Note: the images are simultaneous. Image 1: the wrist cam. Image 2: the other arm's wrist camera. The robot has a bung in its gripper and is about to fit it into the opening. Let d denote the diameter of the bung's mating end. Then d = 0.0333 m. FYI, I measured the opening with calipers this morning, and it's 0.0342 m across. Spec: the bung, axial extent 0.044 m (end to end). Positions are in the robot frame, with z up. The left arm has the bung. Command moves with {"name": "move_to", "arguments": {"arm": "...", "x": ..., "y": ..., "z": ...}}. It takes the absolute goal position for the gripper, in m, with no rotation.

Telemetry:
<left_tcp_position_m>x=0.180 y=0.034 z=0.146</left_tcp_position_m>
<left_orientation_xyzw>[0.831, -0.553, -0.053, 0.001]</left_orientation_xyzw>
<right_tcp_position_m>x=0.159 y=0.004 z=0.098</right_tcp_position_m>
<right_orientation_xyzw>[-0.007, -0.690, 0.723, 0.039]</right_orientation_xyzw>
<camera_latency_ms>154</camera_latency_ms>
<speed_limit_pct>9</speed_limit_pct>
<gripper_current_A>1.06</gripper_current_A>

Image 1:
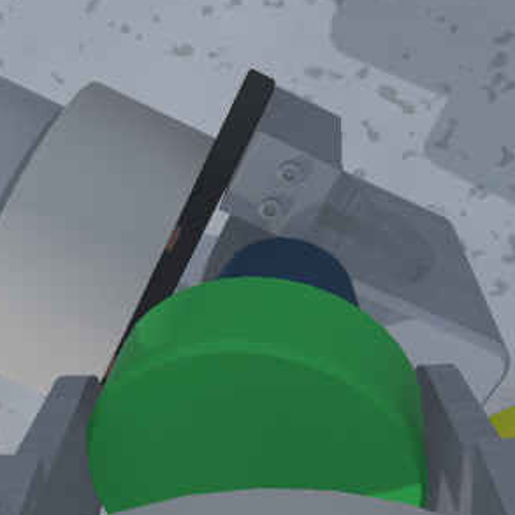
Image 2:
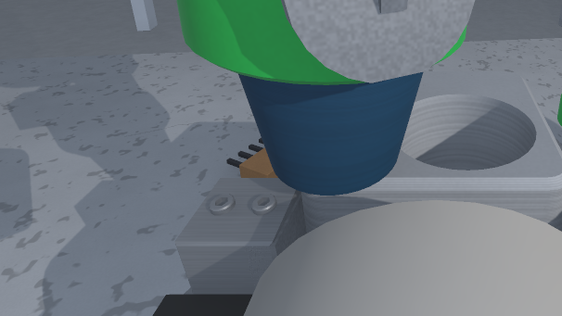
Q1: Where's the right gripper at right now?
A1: x=0.159 y=0.004 z=0.098
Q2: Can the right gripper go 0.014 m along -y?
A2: {"name": "move_to", "arguments": {"arm": "right", "x": 0.159, "y": -0.010, "z": 0.098}}
